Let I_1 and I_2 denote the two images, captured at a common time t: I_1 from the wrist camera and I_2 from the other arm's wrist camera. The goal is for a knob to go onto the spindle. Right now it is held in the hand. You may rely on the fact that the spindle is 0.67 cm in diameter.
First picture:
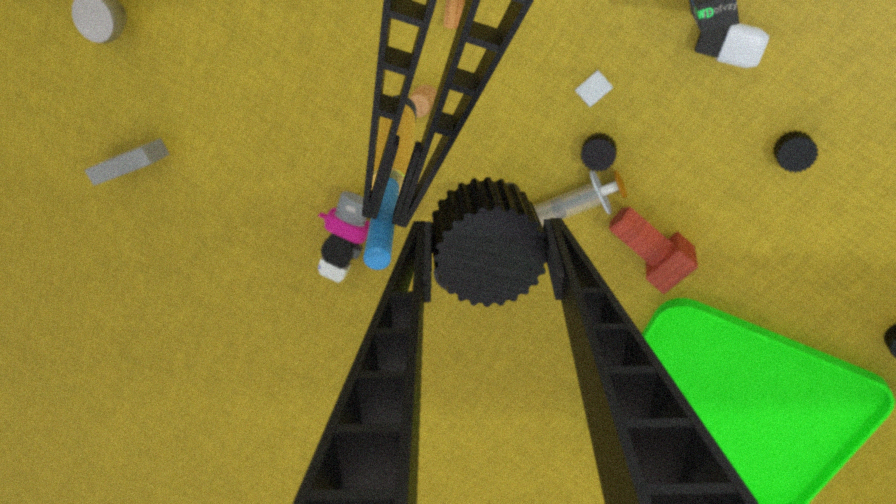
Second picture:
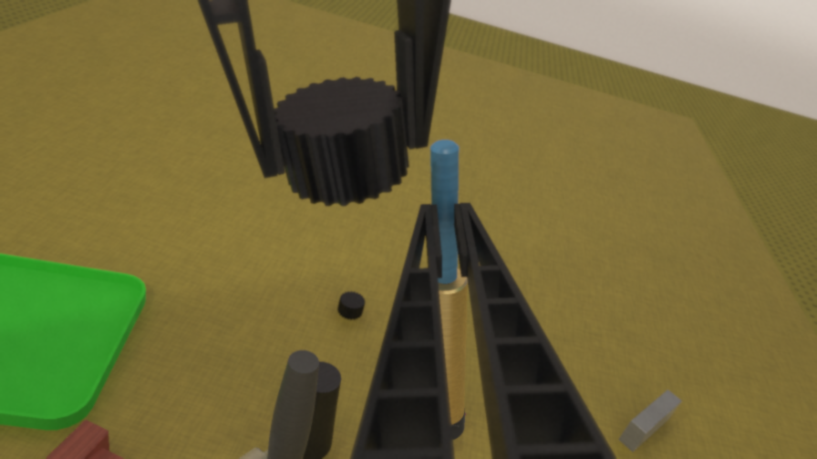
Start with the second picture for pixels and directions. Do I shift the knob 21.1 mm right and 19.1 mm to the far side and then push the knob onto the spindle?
Not yet. Swing the knob's tail end 3 degrees right and 4 degrees to the far side, pivoting on its leading end. Then make that move, and guide it straight on.
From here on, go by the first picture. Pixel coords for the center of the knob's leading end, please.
(483, 226)
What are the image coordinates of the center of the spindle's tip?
(376, 260)
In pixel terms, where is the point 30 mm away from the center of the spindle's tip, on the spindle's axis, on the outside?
(364, 339)
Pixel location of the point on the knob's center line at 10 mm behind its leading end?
(489, 247)
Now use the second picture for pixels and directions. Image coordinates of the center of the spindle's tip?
(444, 144)
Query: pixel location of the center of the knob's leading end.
(348, 170)
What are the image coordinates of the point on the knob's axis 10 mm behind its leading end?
(340, 127)
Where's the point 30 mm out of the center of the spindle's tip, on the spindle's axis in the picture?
(444, 12)
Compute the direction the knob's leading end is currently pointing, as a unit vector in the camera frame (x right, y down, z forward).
[0.09, 0.79, 0.61]
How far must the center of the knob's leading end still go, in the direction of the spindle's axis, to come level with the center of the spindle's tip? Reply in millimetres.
4.6 mm
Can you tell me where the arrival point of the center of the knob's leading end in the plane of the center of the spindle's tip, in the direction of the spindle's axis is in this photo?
(350, 190)
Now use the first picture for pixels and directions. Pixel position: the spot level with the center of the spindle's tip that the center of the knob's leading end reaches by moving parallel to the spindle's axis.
(482, 216)
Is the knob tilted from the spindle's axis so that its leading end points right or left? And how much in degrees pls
Left, 4 degrees
